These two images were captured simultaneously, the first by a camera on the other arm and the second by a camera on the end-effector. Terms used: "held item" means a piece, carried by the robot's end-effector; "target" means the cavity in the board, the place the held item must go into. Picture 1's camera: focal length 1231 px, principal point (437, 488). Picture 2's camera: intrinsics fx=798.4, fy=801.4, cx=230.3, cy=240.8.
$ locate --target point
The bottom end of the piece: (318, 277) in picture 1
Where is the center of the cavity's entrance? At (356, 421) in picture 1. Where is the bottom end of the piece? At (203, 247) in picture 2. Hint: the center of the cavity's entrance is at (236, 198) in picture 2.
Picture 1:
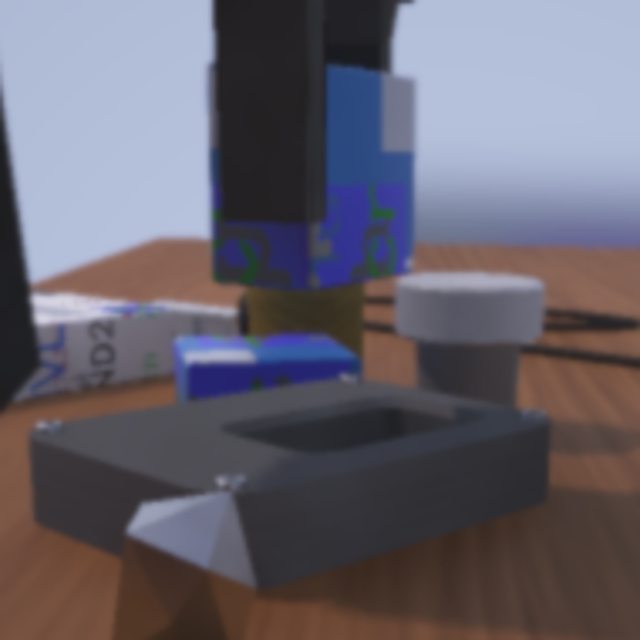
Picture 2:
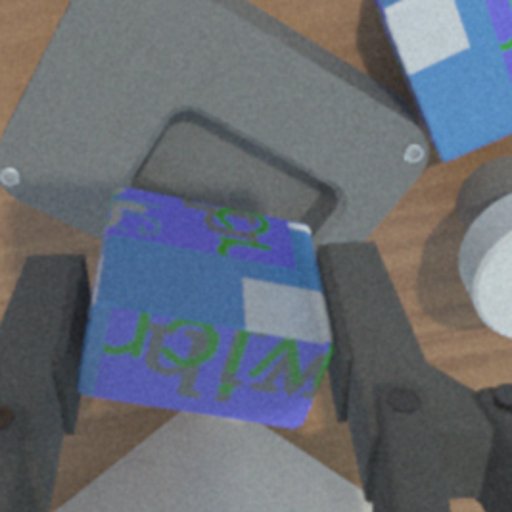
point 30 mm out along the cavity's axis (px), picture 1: (357, 266)
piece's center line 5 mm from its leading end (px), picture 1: (318, 250)
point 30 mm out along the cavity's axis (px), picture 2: (241, 273)
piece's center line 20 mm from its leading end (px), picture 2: (203, 309)
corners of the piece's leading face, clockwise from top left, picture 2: (115, 186), (309, 225), (281, 301), (99, 268)
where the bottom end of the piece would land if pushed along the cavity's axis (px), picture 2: (202, 178)
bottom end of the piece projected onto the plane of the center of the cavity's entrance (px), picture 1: (318, 428)

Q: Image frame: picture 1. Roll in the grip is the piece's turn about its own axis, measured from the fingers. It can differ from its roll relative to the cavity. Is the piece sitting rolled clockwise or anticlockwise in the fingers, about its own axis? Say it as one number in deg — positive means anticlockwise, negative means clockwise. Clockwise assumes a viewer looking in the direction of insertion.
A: -16

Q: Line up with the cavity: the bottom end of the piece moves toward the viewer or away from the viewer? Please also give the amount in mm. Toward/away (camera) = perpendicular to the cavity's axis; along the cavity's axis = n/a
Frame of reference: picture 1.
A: away, 6.1 mm

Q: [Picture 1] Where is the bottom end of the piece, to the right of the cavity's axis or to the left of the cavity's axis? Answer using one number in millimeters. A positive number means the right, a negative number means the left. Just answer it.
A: -7.3

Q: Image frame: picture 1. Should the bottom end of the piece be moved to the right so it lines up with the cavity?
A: yes

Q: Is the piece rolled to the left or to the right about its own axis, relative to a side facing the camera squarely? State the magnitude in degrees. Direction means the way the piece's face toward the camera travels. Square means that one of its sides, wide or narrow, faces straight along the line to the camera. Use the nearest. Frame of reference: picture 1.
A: left, 30 degrees

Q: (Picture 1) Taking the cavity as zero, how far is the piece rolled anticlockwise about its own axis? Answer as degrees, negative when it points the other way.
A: 18
